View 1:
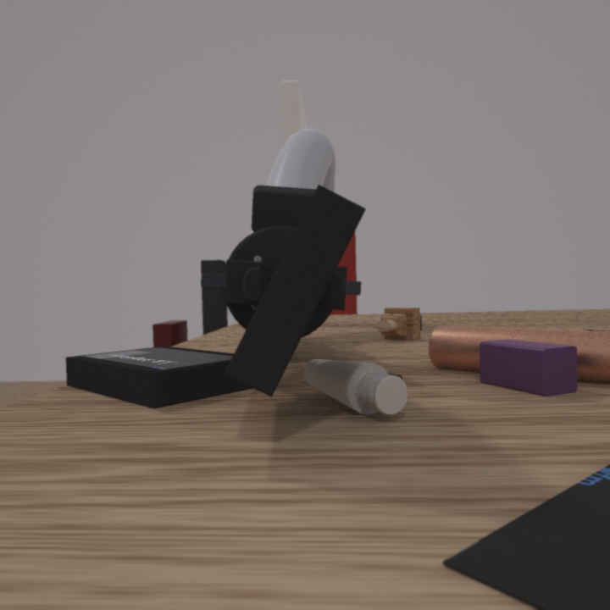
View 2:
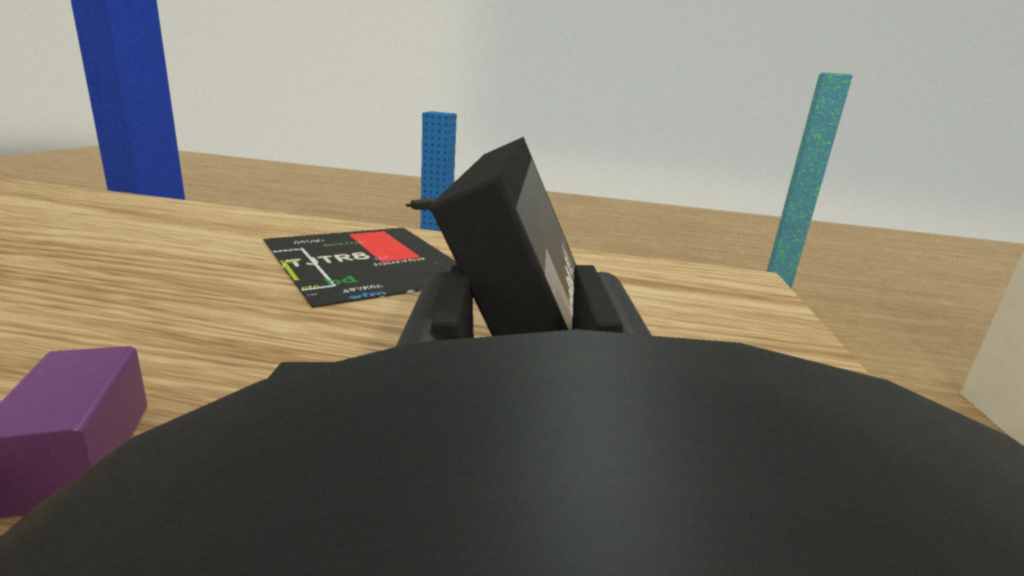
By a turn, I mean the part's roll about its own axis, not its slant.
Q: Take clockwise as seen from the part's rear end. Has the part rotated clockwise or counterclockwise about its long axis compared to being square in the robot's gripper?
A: Counterclockwise
